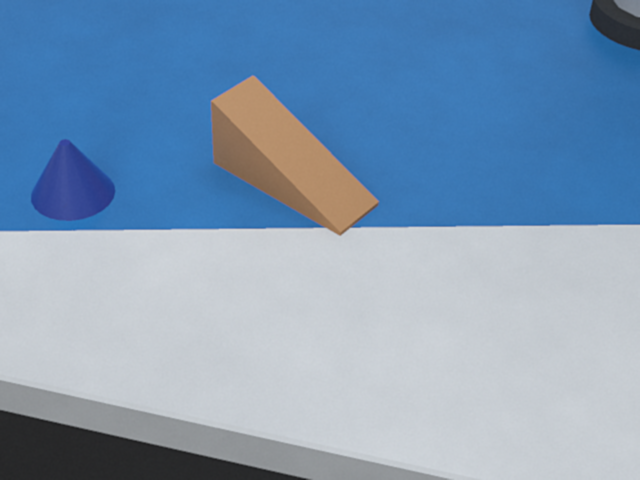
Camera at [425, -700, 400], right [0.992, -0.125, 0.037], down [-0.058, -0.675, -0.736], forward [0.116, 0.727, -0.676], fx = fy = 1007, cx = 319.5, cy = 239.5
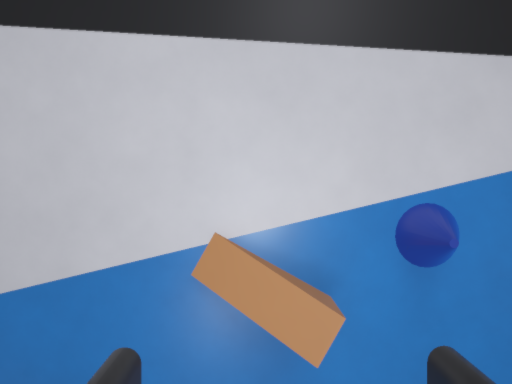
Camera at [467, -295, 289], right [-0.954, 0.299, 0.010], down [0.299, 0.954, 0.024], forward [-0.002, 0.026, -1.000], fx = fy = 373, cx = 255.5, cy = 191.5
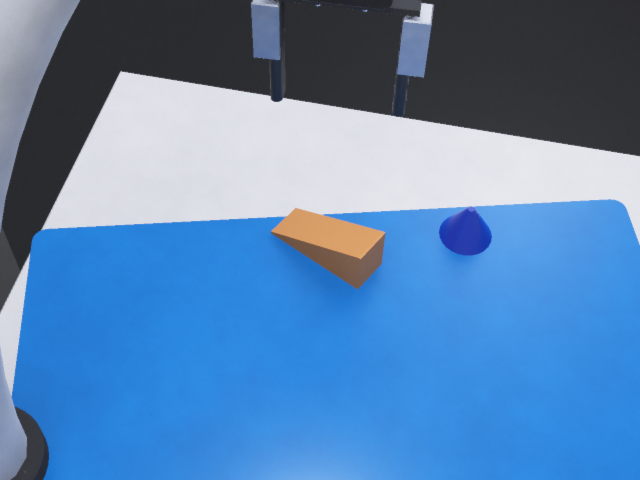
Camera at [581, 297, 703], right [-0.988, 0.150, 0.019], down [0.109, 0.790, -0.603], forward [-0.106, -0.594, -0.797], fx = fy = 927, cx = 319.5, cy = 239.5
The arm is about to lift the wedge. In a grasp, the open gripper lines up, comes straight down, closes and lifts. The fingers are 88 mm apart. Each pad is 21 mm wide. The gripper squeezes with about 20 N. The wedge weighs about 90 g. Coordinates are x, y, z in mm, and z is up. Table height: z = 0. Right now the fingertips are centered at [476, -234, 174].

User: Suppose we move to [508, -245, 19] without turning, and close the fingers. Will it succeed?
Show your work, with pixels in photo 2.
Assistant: Open fingertips: [157, 265] and [278, 265]
Their height above the table: 19 mm
Way in: a finger hits the wedge at [287, 280].
Answer: No.

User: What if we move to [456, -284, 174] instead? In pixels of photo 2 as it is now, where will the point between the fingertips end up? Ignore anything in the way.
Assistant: [295, 207]

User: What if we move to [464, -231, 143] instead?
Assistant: [309, 336]
